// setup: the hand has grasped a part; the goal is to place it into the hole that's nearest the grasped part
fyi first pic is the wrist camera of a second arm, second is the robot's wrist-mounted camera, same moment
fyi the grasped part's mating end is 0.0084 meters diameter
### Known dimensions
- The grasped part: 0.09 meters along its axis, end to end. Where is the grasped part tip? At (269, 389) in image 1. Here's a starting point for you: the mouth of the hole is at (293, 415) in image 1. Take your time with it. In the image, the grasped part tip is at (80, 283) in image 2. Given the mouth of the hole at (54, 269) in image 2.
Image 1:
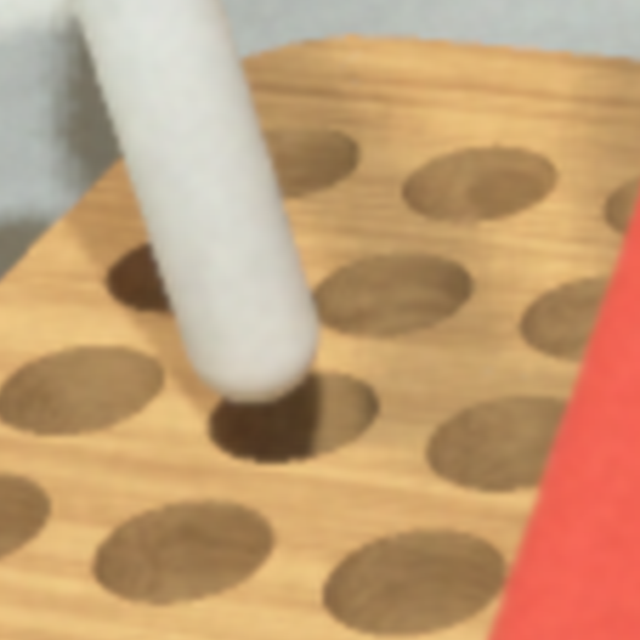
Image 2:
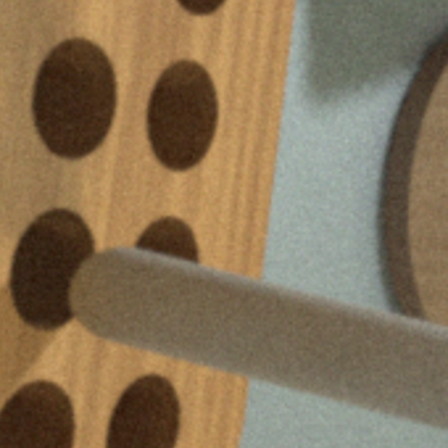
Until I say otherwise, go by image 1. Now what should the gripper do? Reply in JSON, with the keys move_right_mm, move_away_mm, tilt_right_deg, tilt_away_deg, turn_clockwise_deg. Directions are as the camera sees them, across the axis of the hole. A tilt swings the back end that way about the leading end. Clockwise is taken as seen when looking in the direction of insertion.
{"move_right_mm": 1.2, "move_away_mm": 0.1, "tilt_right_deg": 8, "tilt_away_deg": 0, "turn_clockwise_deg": 0}
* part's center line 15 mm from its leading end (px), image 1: (207, 190)
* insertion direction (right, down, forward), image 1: [0.05, 0.92, 0.39]
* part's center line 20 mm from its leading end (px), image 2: (283, 336)
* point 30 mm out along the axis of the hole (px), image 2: (355, 308)
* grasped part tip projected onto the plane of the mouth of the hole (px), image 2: (58, 280)
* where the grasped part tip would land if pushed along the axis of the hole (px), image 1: (274, 420)
